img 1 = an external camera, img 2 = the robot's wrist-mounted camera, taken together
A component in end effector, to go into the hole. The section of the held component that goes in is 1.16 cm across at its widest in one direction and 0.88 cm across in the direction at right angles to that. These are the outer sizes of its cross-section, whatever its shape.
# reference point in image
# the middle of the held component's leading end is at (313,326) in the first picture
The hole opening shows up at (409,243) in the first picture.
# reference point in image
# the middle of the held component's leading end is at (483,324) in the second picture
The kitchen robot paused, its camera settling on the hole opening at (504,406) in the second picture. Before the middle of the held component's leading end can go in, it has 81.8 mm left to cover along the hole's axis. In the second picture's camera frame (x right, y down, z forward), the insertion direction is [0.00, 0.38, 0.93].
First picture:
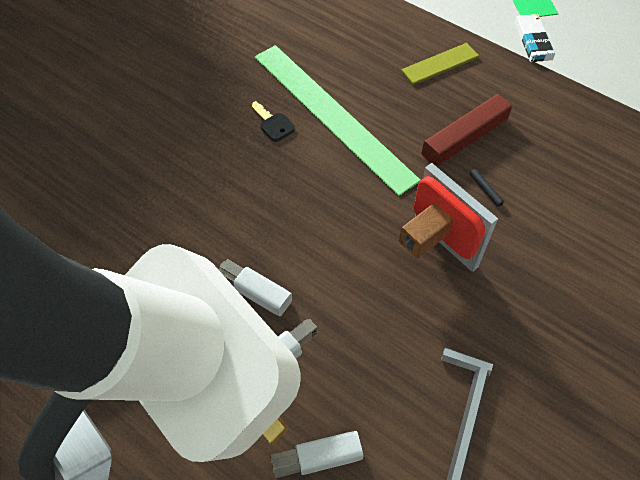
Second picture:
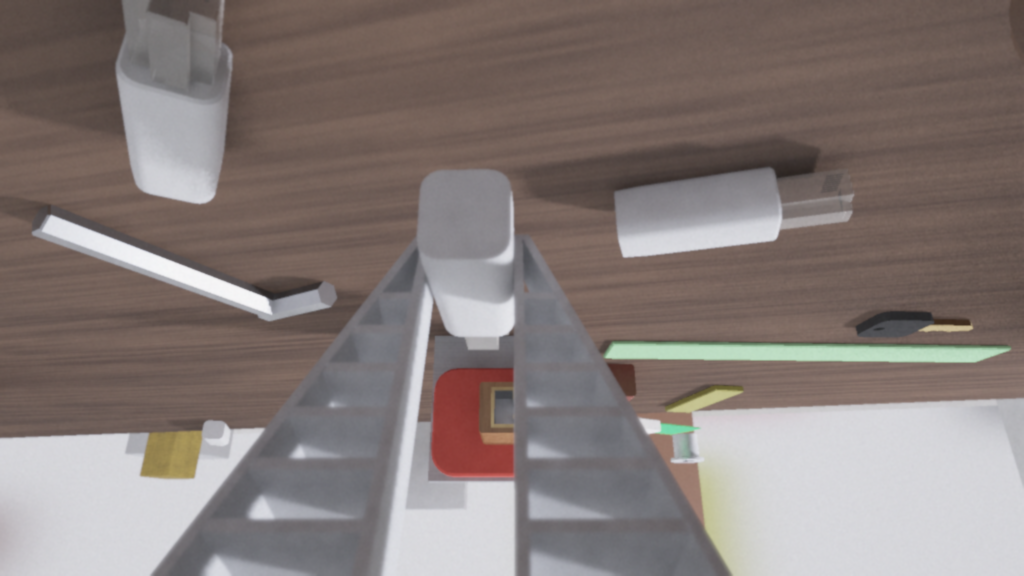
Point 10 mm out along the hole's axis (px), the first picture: (398,252)
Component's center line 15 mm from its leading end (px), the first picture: (294,342)
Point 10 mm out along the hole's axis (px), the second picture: (503,401)
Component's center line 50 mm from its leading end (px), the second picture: (465,215)
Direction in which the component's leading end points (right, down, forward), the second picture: [0.01, 0.38, 0.93]
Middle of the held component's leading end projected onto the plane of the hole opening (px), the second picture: (494,399)
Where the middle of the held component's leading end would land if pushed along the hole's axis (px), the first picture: (413,249)

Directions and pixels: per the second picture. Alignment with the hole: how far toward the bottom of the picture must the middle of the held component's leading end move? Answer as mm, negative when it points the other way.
+2.6

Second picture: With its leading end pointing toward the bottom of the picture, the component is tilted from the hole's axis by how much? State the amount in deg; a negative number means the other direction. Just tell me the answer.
0
